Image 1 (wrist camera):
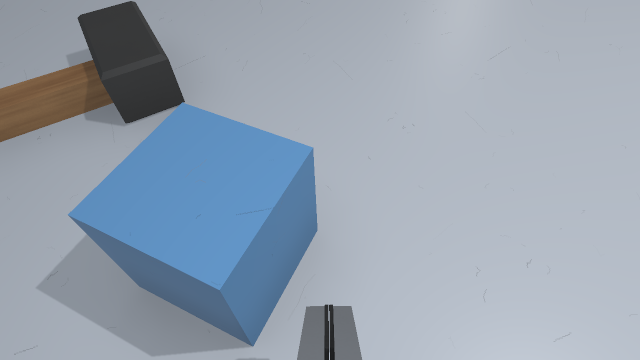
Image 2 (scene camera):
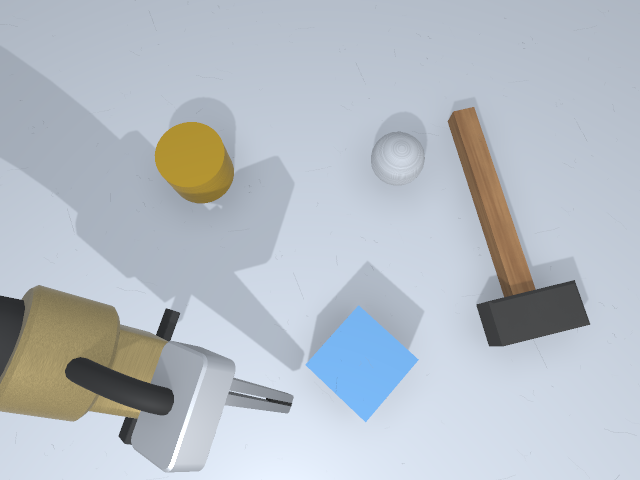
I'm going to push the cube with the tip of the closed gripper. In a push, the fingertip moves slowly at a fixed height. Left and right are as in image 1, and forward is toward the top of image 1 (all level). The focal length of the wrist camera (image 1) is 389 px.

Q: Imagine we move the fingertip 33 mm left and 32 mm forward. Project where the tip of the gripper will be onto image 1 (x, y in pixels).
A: (240, 229)

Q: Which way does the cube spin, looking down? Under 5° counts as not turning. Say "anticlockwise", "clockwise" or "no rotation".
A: no rotation

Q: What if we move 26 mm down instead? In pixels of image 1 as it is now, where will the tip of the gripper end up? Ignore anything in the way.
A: (329, 336)

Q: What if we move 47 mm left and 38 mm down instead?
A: (215, 346)
